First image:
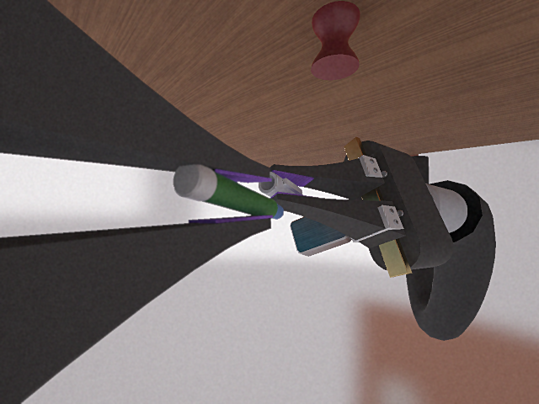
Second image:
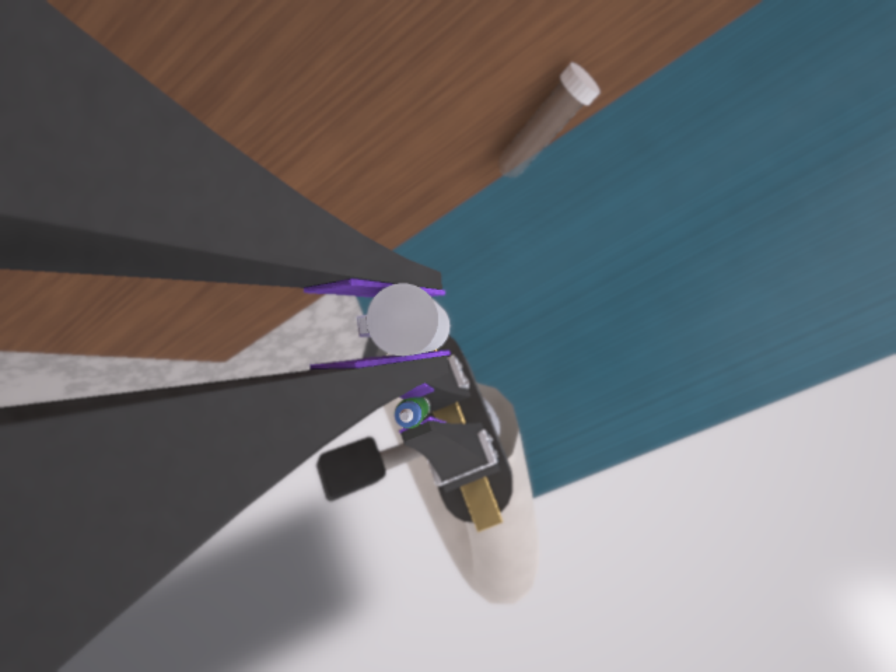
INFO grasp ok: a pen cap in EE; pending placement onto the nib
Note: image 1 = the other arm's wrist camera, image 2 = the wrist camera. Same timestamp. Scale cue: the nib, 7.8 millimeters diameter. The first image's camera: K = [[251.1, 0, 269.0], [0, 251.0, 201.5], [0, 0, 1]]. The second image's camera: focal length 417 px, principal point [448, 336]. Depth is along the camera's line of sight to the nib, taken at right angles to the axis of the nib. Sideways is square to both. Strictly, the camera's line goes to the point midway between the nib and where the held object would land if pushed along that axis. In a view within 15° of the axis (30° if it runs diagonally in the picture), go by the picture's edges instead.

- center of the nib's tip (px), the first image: [281, 214]
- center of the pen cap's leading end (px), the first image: [267, 182]
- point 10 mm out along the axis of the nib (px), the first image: [288, 216]
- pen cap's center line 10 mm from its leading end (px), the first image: [276, 187]
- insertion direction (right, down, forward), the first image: [-0.41, -0.18, -0.89]
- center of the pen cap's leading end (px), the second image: [424, 326]
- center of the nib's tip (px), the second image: [404, 416]
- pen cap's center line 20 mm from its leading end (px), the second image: [411, 322]
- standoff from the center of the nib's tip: 10.8 mm
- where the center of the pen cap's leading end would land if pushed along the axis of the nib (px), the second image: [425, 332]
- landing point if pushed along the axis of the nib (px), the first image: [258, 177]
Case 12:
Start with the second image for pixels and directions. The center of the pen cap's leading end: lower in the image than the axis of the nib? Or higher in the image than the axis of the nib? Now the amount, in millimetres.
23.4 mm higher
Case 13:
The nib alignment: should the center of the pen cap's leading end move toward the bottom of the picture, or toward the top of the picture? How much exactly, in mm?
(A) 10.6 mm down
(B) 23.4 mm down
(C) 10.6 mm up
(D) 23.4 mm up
B
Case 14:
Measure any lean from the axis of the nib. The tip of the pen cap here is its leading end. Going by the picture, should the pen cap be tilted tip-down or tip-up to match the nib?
tip-down
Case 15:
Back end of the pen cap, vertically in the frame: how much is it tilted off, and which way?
6°, down
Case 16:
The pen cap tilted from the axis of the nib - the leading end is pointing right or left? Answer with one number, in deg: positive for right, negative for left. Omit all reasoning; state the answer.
5
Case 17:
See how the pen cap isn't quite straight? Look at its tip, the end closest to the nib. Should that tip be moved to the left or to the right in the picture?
Left
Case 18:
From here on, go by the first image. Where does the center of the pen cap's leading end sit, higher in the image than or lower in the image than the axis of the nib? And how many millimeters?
11.5 mm higher
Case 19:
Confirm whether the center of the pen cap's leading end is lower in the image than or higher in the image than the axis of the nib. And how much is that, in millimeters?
11.5 mm higher
